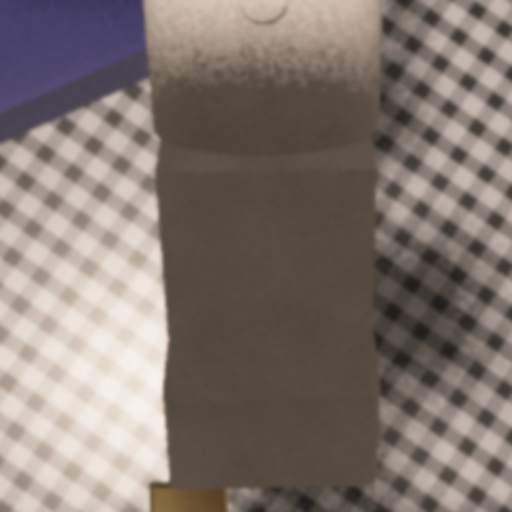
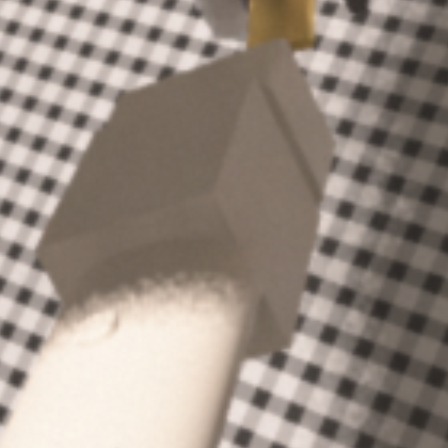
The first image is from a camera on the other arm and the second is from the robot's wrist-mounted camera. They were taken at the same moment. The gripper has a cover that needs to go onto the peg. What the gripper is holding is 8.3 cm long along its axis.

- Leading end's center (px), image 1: (272, 442)
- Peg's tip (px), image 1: (188, 484)
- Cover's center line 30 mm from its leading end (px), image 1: (266, 133)
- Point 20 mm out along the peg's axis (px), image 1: (181, 259)
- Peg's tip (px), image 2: (279, 52)
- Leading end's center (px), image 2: (227, 120)
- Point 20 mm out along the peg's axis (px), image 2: (269, 204)
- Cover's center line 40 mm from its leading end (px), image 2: (135, 369)
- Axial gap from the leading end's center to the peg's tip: 2 mm
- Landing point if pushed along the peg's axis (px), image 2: (228, 107)
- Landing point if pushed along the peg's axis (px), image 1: (273, 462)
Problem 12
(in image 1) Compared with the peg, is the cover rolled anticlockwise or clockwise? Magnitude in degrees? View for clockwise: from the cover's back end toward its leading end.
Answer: Anticlockwise, 1 deg
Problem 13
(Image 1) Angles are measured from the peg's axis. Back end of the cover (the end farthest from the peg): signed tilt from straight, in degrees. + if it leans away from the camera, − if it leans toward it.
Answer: -15°
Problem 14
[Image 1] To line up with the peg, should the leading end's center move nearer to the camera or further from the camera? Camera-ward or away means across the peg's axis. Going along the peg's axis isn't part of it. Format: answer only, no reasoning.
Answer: Nearer
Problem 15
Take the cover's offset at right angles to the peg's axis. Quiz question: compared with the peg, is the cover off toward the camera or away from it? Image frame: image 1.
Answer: Away from it
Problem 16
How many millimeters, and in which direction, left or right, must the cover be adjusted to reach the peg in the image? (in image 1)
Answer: 7 mm, left
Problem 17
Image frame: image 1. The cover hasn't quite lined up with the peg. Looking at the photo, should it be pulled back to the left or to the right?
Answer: It should be pulled back to the left.
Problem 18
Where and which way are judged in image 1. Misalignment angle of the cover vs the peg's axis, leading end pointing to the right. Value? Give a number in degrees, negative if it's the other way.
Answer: 1
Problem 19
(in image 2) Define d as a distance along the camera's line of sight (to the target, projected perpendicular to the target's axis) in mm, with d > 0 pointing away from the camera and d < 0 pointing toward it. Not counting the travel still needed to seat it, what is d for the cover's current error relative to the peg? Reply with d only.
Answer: 7
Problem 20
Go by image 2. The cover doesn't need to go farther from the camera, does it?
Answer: No, it doesn't.
